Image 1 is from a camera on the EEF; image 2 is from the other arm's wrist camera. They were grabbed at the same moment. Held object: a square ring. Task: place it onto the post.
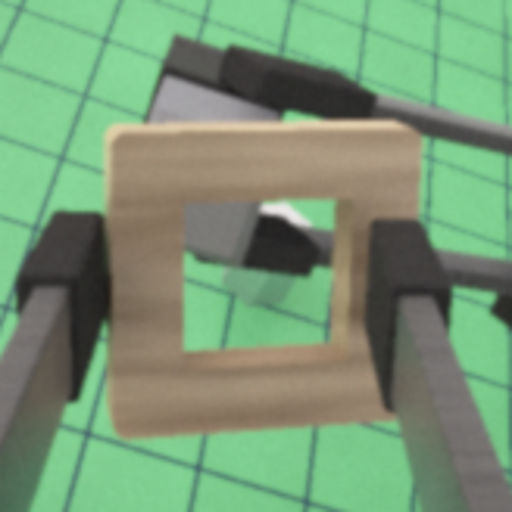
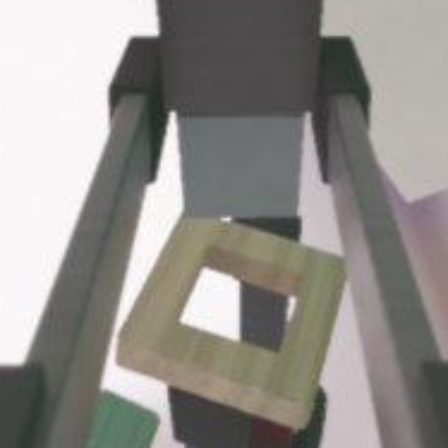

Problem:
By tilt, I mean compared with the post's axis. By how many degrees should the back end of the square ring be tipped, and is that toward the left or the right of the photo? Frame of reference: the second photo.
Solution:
8°, toward the right.
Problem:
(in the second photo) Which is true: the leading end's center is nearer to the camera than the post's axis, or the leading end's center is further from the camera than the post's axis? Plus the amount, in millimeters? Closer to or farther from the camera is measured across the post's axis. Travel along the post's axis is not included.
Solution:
nearer, 9.7 mm
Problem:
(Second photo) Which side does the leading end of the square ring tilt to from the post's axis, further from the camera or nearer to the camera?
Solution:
further
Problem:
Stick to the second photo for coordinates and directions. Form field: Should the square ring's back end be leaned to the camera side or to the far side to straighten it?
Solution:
The back end should be leaned 11° to the far side.
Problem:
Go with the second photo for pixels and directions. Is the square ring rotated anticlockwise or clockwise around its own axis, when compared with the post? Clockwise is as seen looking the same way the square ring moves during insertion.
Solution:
anticlockwise
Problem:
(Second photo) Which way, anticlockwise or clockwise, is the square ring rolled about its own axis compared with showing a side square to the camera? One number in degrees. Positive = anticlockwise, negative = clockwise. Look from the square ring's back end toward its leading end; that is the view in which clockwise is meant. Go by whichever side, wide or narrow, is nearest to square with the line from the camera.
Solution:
7
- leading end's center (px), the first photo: (254, 269)
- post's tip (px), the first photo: (196, 192)
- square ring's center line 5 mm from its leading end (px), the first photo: (263, 278)
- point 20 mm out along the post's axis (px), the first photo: (190, 229)
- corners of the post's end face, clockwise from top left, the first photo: (160, 124), (266, 159), (231, 258), (127, 225)
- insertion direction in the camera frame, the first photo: [0.00, -0.30, 0.95]
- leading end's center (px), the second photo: (241, 296)
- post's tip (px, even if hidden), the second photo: (241, 177)
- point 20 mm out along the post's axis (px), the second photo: (241, 235)
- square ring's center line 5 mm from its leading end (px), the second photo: (238, 311)
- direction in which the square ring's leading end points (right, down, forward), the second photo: [0.16, -0.83, -0.54]
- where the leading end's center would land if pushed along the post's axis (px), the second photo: (241, 218)
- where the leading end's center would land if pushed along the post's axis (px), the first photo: (254, 212)
